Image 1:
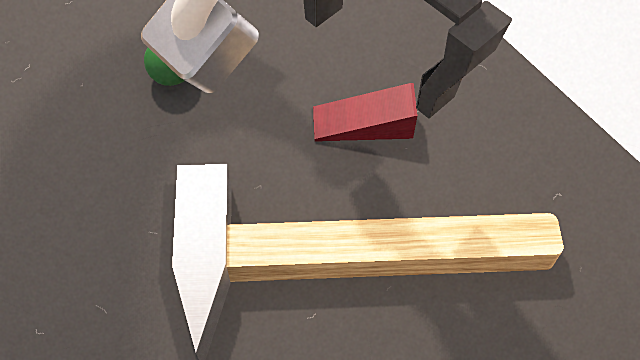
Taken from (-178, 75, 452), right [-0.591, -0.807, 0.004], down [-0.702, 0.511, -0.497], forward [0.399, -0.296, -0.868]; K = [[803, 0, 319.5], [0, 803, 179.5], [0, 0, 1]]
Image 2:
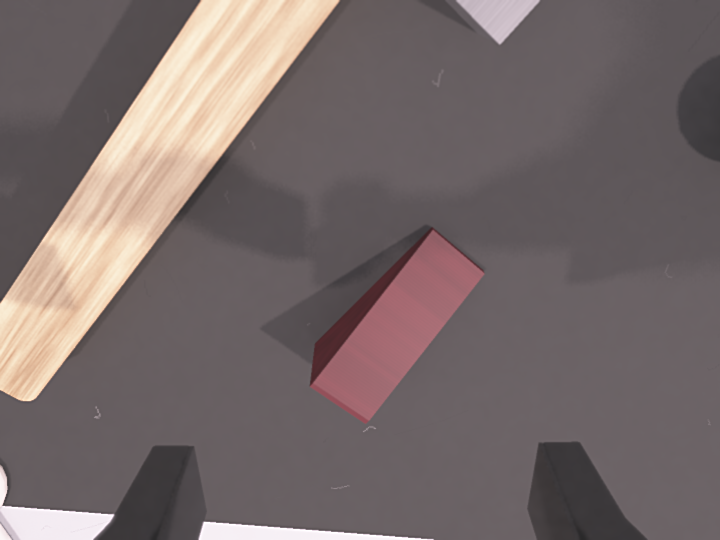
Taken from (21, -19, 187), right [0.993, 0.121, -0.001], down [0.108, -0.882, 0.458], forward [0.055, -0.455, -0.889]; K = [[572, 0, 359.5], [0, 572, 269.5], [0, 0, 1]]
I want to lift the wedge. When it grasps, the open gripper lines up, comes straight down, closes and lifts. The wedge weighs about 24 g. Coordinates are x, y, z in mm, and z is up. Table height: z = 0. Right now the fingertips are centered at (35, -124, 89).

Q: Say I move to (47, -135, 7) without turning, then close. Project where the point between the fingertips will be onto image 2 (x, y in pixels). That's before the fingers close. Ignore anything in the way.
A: (392, 331)

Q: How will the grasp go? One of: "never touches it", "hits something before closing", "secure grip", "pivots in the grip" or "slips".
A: secure grip
